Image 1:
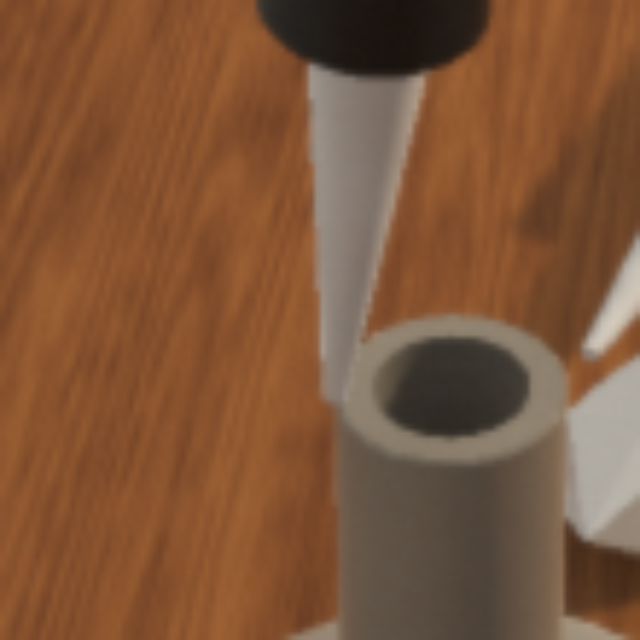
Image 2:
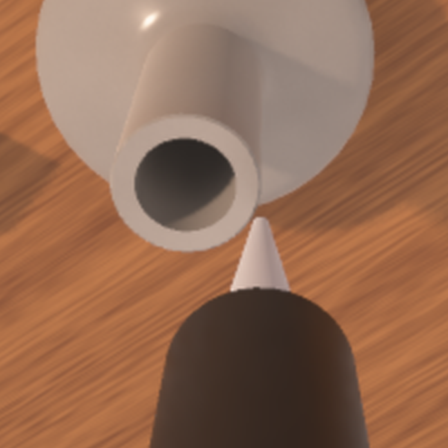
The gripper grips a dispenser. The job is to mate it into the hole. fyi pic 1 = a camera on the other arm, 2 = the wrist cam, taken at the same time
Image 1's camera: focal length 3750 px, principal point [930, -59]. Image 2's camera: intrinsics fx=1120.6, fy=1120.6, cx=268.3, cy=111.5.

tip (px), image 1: [335, 395]
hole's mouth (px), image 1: [451, 386]
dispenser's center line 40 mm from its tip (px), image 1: [369, 50]
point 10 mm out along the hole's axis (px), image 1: [451, 300]
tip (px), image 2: [260, 224]
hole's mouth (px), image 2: [185, 185]
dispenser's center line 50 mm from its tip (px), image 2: [259, 401]
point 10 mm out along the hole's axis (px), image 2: [180, 216]
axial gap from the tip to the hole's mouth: 3.3 mm
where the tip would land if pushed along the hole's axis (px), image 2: [260, 213]
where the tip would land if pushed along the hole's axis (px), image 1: [336, 423]

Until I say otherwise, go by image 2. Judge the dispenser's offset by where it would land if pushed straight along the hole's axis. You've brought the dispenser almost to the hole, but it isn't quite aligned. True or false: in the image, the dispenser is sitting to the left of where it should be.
False

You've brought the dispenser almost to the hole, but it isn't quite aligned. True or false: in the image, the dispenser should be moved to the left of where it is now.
True

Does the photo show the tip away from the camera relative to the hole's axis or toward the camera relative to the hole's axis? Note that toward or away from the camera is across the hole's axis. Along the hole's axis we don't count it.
away

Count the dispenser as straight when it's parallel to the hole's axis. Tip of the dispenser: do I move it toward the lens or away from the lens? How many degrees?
Toward the lens, 7°

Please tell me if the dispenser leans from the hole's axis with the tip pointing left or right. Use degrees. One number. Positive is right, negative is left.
1

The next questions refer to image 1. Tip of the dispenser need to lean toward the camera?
Yes

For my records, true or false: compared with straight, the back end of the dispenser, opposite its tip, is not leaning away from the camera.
True
